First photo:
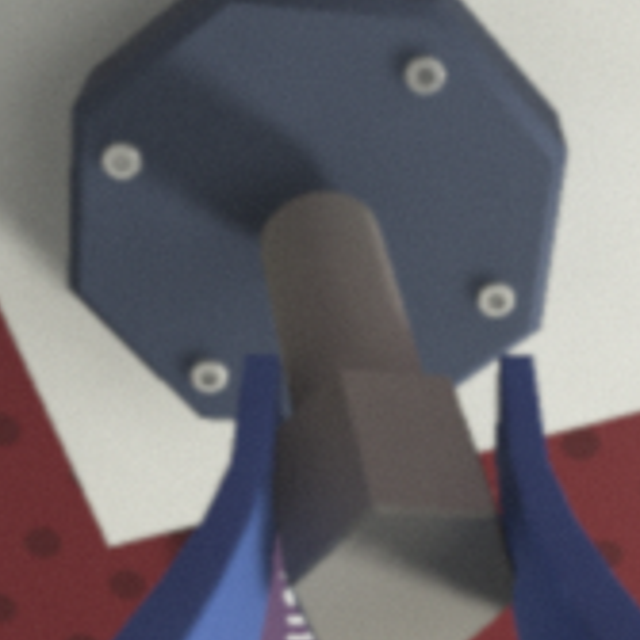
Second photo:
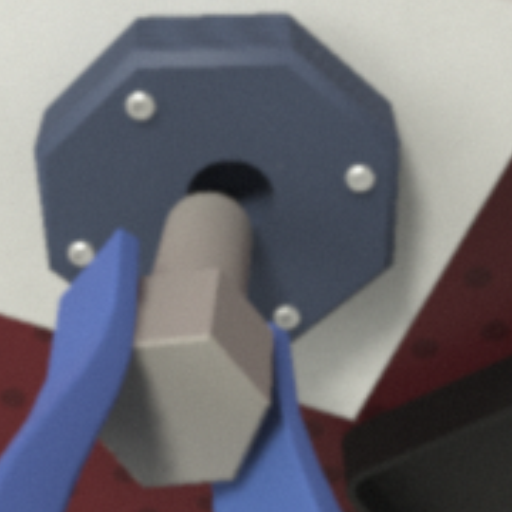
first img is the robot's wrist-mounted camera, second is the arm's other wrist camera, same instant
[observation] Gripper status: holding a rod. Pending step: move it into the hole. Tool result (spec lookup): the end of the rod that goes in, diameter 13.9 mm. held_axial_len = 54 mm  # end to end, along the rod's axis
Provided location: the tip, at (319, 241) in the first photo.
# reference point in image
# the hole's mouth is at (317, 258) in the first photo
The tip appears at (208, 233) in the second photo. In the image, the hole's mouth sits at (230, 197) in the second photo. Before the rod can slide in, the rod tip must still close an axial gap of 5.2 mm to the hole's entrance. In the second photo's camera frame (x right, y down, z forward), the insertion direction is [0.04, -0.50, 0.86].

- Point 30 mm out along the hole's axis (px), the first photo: (305, 391)
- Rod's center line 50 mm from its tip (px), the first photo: (400, 558)
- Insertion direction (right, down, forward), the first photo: [0.00, -0.39, 0.92]
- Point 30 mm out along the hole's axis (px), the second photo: (229, 319)
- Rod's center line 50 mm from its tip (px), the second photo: (178, 397)
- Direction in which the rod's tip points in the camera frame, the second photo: [0.10, -0.29, 0.95]
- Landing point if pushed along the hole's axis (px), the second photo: (208, 214)
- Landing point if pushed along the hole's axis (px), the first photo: (321, 222)
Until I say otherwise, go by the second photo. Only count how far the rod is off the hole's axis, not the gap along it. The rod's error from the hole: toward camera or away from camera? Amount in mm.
Away from camera, 4 mm.
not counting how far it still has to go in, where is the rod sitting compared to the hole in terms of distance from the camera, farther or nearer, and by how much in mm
farther, 4 mm
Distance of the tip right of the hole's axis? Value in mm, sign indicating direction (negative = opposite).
-3
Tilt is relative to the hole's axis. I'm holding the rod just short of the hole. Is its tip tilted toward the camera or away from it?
Away from the camera.
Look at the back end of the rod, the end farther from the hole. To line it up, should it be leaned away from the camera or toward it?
Away
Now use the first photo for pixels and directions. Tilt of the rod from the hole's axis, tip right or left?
Left
